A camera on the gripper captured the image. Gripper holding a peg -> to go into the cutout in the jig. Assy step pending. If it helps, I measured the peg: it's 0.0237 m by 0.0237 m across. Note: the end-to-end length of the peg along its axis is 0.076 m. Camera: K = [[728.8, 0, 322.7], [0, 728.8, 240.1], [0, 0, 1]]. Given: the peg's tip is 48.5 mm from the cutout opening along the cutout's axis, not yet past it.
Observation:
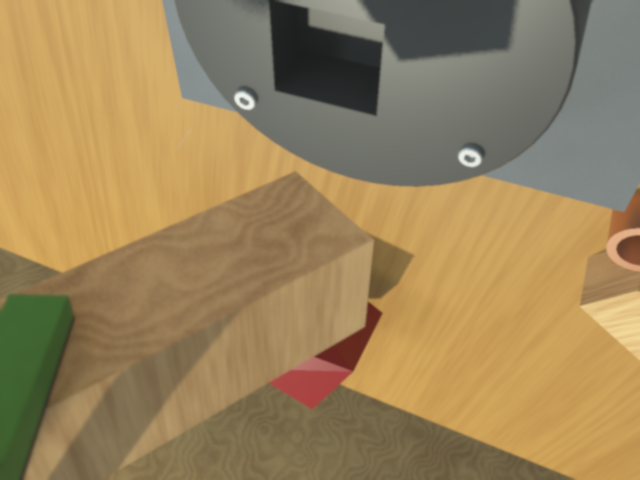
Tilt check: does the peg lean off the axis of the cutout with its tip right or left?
Right

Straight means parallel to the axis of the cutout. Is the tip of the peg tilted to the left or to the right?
The tip is tilted to the right.

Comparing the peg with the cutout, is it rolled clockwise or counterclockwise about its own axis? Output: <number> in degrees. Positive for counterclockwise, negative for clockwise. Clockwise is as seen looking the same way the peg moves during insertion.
5

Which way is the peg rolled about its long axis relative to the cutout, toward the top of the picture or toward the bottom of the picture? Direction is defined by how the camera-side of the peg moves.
Up

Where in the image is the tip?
(330, 249)

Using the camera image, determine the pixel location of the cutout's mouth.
(325, 60)

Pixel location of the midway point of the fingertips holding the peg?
(63, 364)

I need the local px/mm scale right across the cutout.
4.3

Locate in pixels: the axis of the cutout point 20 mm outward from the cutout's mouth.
(294, 116)

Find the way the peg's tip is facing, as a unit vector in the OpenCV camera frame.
[0.80, -0.40, 0.45]

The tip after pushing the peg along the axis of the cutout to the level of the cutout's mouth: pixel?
(399, 90)

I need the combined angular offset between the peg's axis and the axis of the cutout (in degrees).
35
